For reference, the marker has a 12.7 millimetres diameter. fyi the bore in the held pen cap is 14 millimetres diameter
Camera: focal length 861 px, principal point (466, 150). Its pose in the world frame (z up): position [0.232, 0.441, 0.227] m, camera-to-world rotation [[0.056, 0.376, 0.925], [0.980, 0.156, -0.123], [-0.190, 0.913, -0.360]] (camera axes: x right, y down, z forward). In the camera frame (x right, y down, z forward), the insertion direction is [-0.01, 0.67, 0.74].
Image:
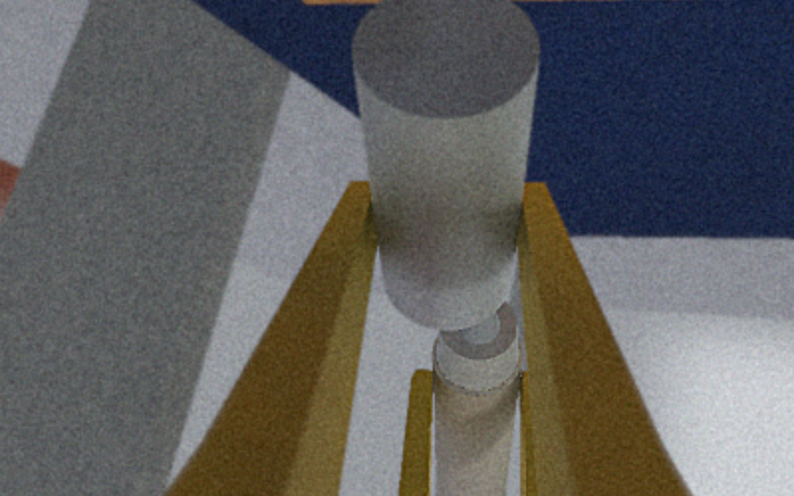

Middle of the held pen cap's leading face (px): (447, 271)
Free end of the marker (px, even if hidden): (479, 305)
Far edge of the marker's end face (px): (479, 293)
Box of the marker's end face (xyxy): [466, 293, 492, 316]
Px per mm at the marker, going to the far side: 6.1
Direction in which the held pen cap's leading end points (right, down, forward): [-0.01, 0.59, 0.80]
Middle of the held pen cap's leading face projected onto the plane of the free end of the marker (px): (447, 301)
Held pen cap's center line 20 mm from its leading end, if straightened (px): (447, 176)
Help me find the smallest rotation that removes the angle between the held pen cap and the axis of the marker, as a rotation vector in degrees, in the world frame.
[0, -5, 1]
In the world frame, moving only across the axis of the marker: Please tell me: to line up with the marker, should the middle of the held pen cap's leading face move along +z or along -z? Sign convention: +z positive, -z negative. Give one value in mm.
-0.3
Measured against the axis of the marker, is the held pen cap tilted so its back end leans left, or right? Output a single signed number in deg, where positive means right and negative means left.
0.2
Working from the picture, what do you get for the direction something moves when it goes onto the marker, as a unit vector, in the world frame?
[0.94, 0.00, 0.35]
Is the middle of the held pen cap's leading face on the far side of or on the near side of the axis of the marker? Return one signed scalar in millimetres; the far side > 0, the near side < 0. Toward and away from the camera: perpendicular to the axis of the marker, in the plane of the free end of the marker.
0.5
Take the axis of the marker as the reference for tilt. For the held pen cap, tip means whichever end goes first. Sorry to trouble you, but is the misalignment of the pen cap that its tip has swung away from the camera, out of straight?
Yes
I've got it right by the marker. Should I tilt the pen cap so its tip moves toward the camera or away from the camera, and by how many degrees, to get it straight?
Tip toward the camera, 5.6°
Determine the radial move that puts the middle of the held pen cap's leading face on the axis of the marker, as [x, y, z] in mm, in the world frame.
[0.1, 4.6, -0.3]
